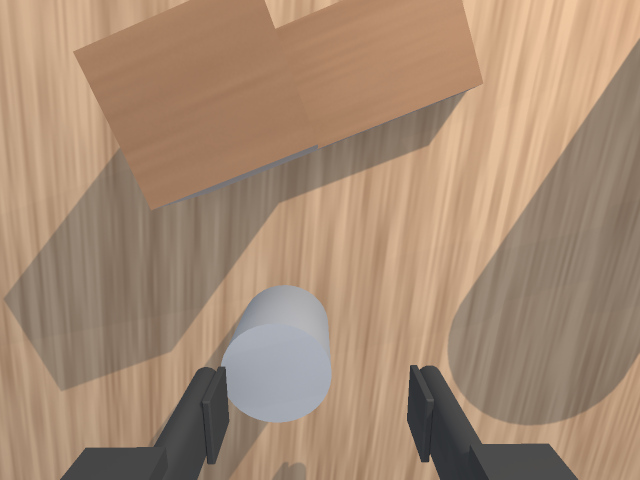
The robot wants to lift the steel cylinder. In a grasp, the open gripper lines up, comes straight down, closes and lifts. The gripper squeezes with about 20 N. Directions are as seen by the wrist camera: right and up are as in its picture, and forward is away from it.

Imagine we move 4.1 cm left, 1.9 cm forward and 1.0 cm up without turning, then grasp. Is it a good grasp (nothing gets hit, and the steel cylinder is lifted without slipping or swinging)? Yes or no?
No

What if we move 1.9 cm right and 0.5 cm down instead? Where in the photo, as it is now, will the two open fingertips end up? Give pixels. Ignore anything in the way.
(284, 408) and (464, 406)

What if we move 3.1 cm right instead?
(319, 394) and (499, 392)
